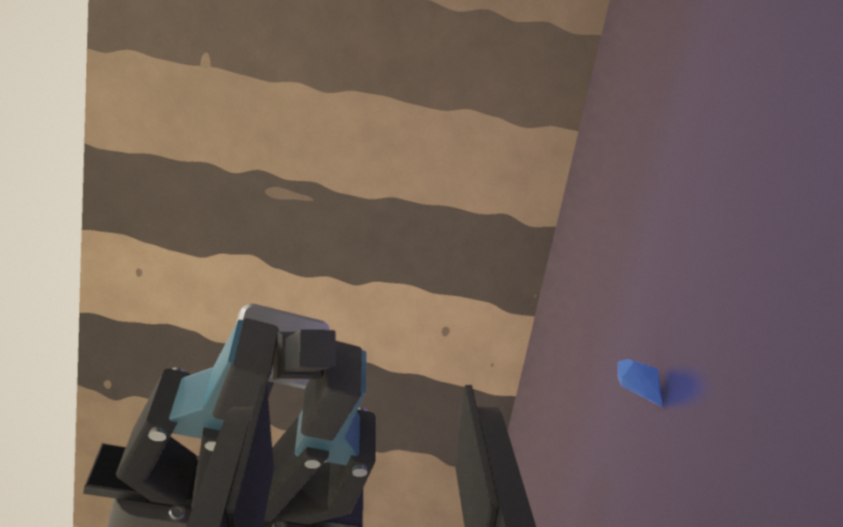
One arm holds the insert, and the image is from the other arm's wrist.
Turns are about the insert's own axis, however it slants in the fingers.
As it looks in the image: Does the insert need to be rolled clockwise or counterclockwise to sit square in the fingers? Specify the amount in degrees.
clockwise, 13.3°

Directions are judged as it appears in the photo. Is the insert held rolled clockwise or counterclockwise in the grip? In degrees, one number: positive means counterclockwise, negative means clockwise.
+13.3

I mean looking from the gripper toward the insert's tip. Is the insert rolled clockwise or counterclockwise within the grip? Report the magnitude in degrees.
clockwise, 13.3°

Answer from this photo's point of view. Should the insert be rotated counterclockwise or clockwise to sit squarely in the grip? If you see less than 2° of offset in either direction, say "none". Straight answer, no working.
clockwise
